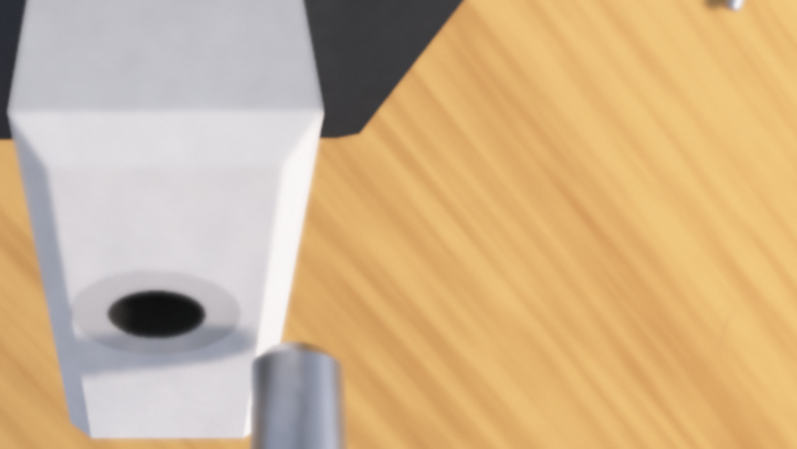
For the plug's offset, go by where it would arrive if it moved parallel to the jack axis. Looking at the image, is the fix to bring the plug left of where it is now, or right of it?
The fix is to bring it left.
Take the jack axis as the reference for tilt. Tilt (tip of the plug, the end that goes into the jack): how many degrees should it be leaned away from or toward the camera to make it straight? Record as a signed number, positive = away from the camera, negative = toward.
4.5°
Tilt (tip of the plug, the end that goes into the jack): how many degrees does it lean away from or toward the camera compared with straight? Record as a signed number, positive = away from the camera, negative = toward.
-4.5°
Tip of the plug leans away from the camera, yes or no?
No
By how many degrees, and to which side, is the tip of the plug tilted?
5.6° to the right
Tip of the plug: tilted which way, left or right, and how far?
5.6° to the right
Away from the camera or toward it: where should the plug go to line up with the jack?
Toward it
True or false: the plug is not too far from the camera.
False
